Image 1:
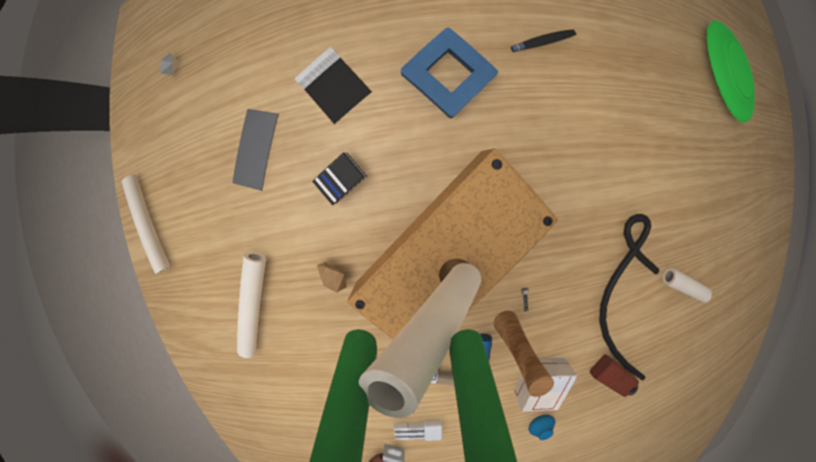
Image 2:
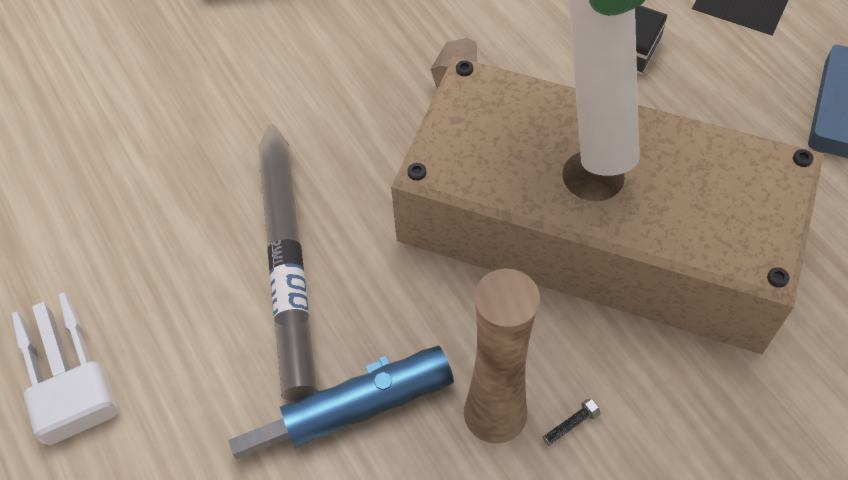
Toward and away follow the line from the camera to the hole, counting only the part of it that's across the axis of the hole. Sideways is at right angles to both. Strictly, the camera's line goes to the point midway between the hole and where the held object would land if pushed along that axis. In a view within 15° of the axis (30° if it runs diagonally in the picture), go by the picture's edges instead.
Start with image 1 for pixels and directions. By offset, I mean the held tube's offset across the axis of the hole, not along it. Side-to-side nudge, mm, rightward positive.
-3 mm
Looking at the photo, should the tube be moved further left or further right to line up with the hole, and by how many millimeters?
Further left, 3 mm
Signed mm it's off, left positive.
-3 mm
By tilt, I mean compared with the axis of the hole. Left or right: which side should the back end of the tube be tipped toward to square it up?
Right
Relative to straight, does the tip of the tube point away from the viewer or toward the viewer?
away
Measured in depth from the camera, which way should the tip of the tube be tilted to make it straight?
Toward the camera
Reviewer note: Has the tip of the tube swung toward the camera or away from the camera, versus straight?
The tip has swung 10° away from the camera.
